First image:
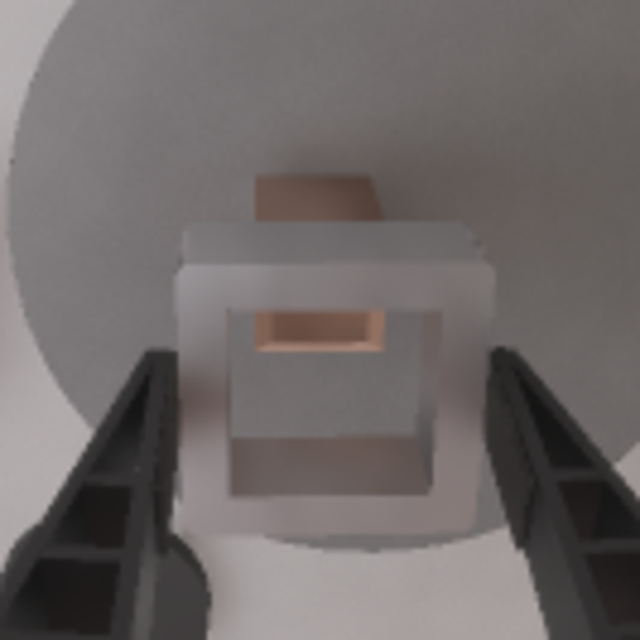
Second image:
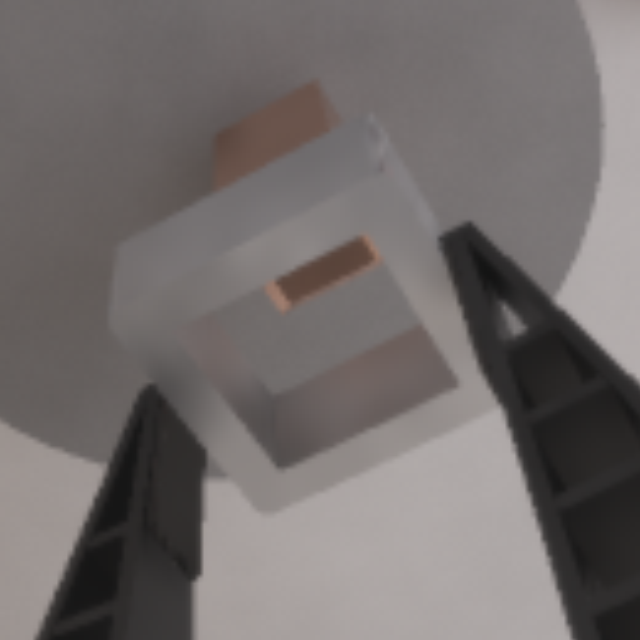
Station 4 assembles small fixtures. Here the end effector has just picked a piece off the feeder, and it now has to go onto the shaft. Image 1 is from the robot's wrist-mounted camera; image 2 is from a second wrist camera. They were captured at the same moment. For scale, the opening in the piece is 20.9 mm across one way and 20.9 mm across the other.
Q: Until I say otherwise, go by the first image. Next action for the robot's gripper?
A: It's lined up and straight, so push it straight on.
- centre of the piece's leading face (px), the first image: (326, 353)
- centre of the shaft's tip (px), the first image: (321, 298)
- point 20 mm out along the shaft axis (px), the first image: (330, 372)
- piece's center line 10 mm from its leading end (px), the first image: (331, 394)
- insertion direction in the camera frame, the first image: [0.00, -0.30, 0.95]
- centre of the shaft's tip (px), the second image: (309, 246)
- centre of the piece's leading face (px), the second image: (310, 289)
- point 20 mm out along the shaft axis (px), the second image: (326, 346)
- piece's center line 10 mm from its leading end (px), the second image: (318, 343)
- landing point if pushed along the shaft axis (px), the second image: (301, 235)
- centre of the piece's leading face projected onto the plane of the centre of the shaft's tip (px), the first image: (321, 312)
